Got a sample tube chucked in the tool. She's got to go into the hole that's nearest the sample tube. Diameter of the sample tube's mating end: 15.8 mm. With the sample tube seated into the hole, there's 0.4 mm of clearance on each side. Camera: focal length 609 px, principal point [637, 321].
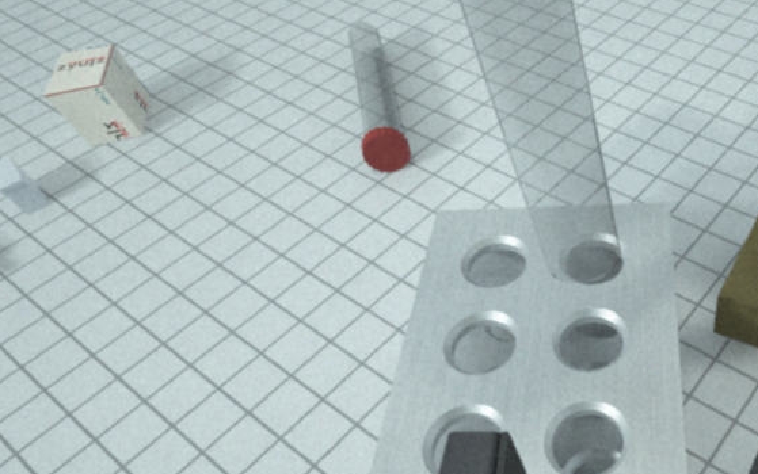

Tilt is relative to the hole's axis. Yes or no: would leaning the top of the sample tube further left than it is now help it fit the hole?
no

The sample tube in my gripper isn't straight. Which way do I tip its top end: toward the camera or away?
Toward the camera.

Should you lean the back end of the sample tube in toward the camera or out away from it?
toward

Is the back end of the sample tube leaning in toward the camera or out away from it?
away

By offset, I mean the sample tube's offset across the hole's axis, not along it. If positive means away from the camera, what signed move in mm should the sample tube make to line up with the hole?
+3 mm

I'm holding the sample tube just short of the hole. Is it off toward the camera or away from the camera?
It's off toward the camera.

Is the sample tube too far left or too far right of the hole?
right
